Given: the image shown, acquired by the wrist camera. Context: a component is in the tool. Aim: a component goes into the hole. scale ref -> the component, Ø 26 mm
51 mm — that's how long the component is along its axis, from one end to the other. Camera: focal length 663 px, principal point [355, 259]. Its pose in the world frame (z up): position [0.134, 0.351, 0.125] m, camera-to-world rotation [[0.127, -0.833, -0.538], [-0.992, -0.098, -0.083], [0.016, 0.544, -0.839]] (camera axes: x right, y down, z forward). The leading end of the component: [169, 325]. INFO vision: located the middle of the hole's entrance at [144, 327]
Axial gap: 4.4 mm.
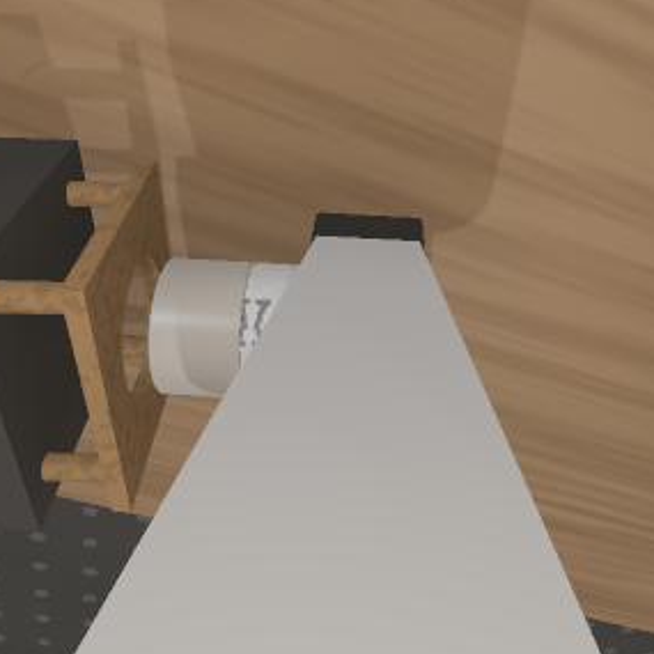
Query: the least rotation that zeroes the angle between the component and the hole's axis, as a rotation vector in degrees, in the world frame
[3, 0, -1]
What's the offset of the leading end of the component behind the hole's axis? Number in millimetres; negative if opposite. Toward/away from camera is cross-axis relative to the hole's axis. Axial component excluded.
0.8
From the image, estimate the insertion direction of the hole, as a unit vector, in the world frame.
[-0.08, 1.00, 0.00]
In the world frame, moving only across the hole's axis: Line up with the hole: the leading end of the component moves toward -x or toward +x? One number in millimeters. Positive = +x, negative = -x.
0.0
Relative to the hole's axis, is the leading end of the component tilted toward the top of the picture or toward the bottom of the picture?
Up
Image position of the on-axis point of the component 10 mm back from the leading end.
[220, 328]
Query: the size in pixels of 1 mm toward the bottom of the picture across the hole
5.3
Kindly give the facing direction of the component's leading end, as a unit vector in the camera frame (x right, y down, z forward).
[-1.00, -0.06, 0.02]
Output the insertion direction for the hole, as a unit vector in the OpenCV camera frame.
[-1.00, -0.03, -0.04]
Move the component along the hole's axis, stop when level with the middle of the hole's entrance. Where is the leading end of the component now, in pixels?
[146, 324]
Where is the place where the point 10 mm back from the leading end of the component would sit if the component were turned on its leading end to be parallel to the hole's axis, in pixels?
[221, 326]
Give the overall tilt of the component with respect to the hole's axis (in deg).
4
